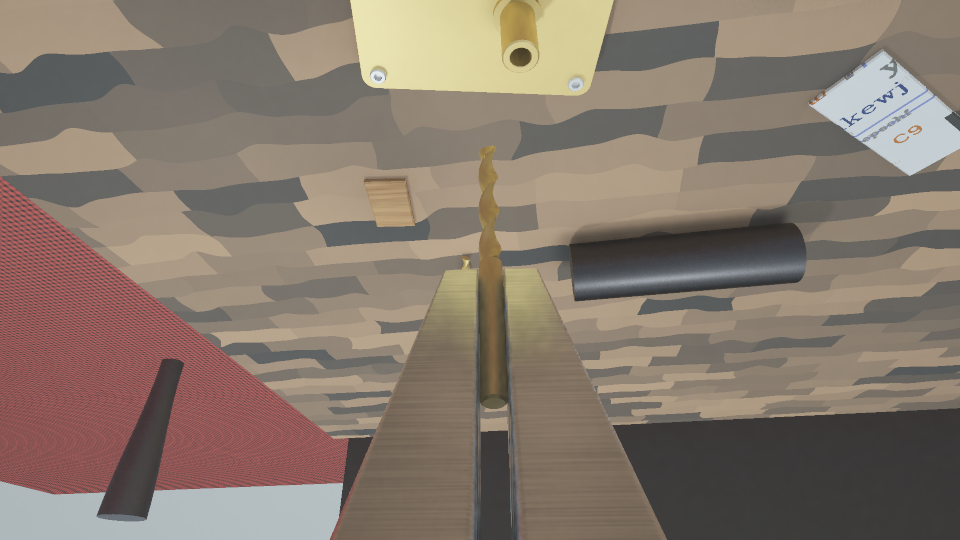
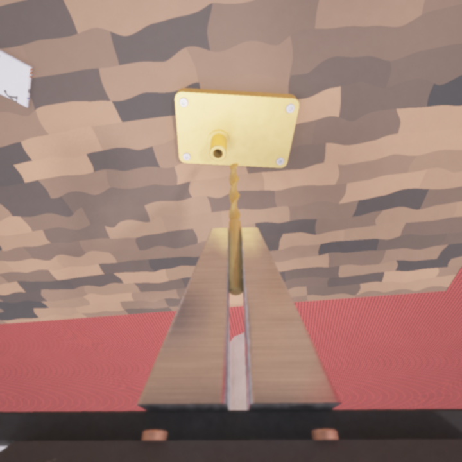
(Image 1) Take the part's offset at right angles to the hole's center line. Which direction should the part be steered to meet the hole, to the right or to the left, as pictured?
It should be steered to the right.
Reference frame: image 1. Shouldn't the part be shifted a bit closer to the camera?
Yes
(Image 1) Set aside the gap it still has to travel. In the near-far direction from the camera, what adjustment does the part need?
Move it nearer the camera.
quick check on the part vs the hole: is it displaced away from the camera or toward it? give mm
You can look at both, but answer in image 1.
away from the camera, 6.0 mm
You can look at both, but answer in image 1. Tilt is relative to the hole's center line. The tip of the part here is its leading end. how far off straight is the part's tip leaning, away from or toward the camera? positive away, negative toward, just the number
+8°
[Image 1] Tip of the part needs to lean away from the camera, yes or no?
No
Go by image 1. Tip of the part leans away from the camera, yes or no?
Yes
